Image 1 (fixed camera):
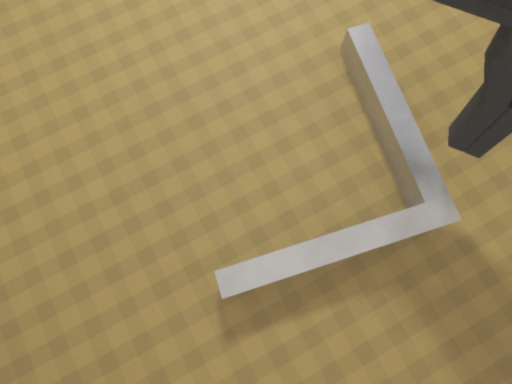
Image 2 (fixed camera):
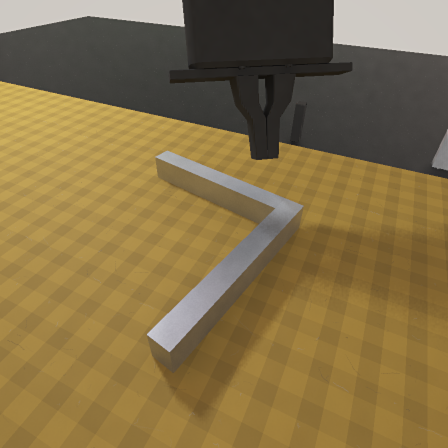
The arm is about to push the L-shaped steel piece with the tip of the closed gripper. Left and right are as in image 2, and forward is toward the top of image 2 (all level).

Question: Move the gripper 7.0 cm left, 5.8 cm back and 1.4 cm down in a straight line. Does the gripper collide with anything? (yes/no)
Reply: no
